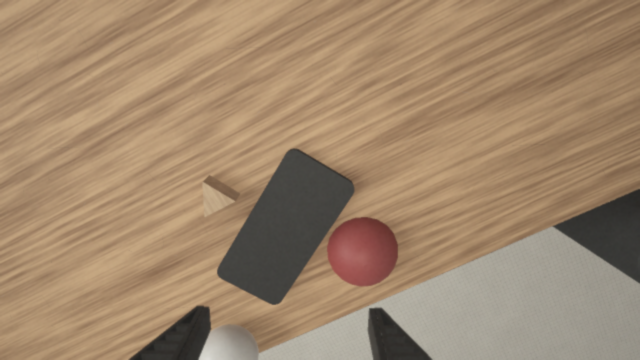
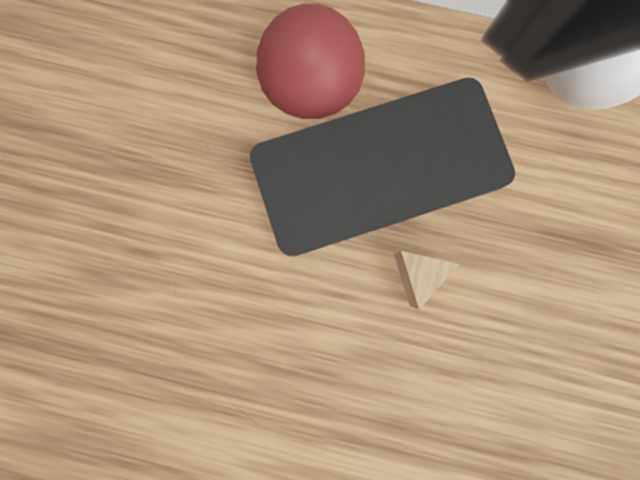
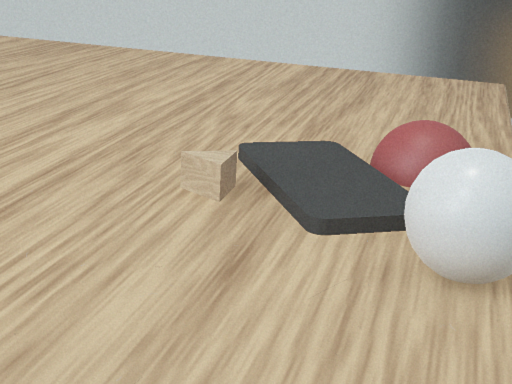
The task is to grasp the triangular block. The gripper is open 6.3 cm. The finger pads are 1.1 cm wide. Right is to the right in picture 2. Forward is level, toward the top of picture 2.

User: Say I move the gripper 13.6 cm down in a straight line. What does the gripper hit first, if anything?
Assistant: Nothing
